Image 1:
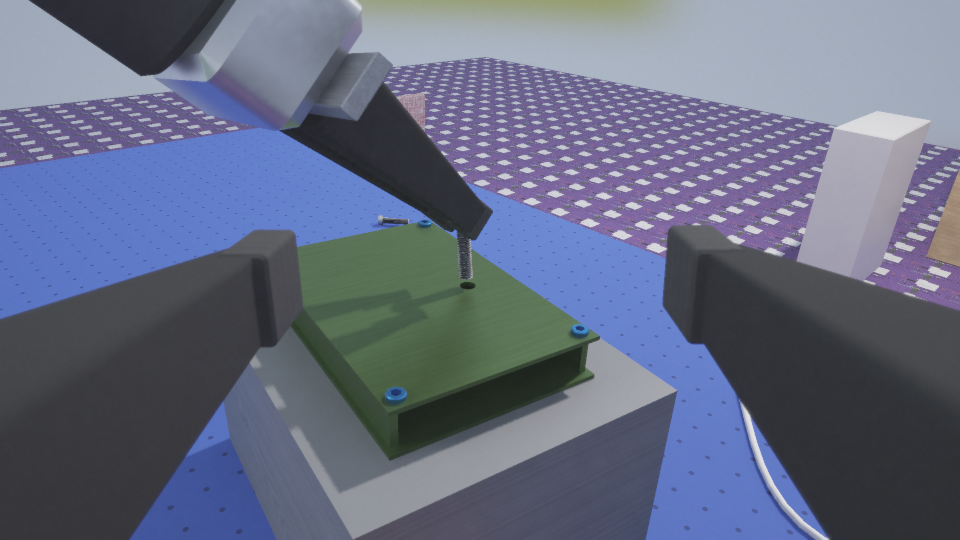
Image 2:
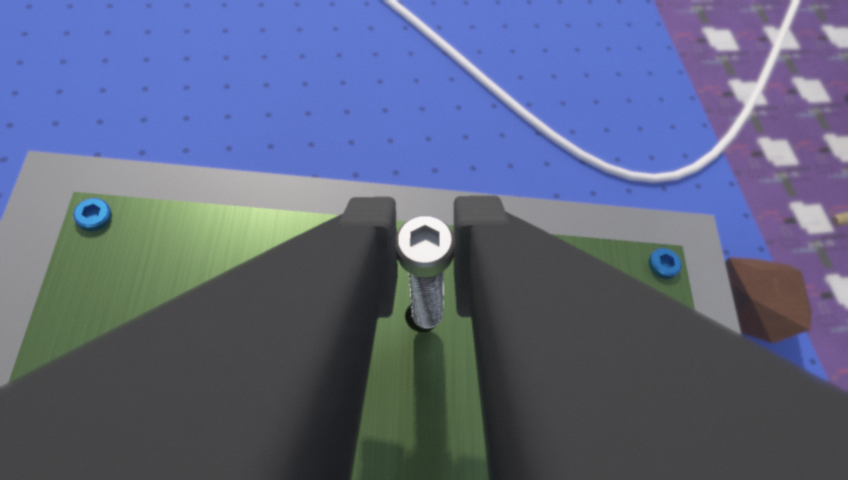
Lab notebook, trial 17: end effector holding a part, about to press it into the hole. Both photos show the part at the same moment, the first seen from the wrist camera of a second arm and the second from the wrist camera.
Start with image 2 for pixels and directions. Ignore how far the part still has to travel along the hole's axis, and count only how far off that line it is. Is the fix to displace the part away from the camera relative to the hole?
Yes
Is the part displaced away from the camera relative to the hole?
No
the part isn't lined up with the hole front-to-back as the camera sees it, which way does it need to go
back, away from the camera
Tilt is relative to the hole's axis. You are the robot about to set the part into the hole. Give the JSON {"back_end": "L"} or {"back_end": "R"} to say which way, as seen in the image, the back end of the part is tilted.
{"back_end": "L"}
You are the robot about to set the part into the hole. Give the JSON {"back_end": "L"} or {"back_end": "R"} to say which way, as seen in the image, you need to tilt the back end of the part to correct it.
{"back_end": "R"}
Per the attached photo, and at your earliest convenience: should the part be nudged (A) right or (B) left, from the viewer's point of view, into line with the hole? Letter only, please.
B
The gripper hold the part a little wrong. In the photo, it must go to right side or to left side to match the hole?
Left side
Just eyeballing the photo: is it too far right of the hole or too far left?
It's too far right.
